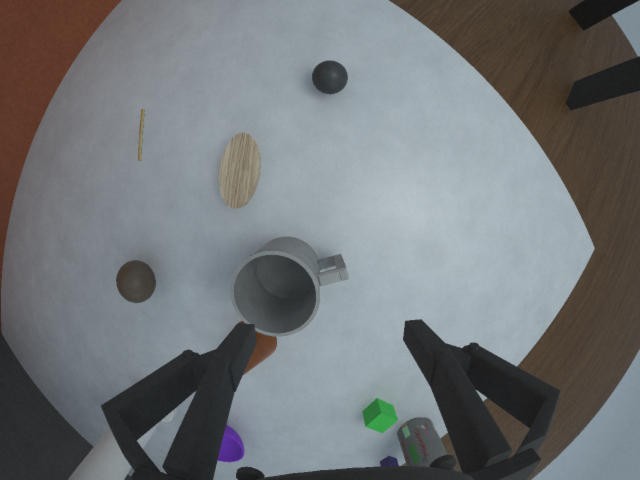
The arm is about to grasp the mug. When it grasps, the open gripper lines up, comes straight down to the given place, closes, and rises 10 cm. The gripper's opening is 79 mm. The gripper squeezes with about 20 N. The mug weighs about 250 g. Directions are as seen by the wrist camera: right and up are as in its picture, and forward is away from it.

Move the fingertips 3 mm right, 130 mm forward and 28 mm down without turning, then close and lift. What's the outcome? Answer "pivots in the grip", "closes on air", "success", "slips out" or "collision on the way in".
collision on the way in
